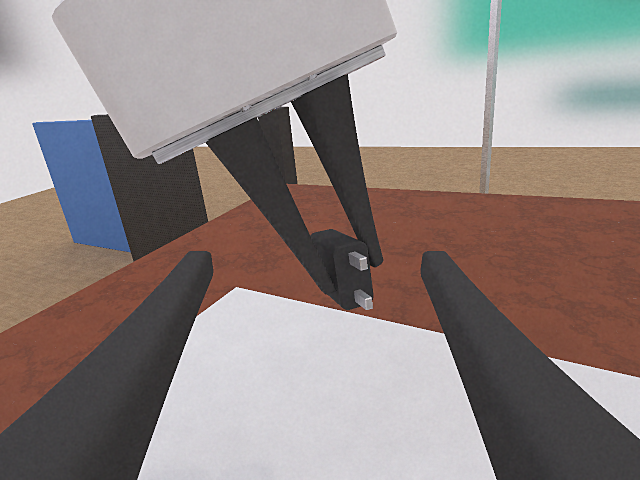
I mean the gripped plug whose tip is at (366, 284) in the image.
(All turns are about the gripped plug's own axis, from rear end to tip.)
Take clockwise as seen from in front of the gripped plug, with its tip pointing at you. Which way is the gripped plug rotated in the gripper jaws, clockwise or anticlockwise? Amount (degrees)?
Clockwise, 17°
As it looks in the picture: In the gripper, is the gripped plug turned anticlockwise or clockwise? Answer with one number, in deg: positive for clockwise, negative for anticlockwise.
17
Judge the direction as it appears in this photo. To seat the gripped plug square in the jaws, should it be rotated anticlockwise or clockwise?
Anticlockwise
